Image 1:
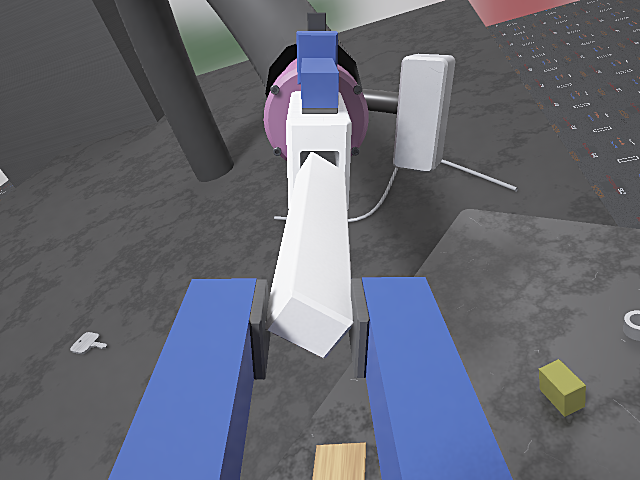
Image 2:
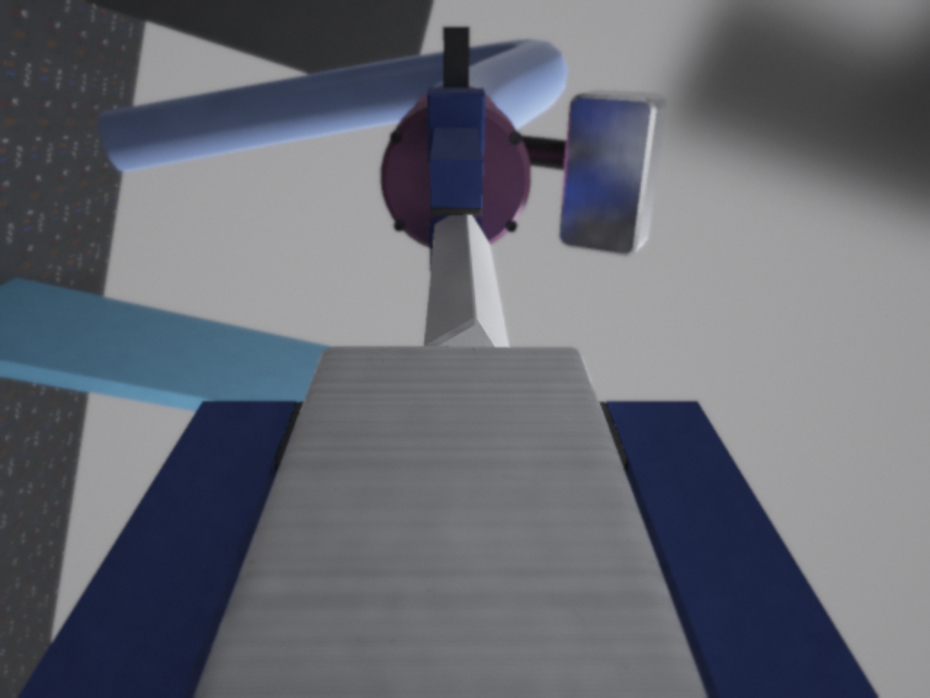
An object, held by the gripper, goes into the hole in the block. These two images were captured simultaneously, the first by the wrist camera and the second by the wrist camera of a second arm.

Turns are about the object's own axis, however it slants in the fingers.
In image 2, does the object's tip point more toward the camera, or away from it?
toward
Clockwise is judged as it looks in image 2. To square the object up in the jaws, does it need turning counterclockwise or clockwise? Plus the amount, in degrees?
clockwise, 32 deg
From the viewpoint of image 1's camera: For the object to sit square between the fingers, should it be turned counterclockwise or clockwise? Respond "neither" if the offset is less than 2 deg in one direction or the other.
counterclockwise
